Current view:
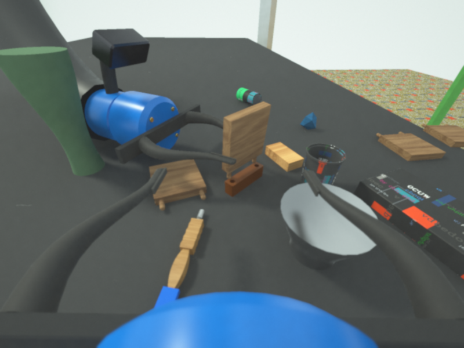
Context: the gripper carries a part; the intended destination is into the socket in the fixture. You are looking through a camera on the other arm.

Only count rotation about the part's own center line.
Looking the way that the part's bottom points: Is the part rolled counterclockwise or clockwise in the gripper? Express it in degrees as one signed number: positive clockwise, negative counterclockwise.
20
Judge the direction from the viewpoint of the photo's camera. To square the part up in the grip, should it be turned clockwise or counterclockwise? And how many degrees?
counterclockwise, 20°
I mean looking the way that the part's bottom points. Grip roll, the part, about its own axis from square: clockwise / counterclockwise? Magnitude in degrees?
clockwise, 20°
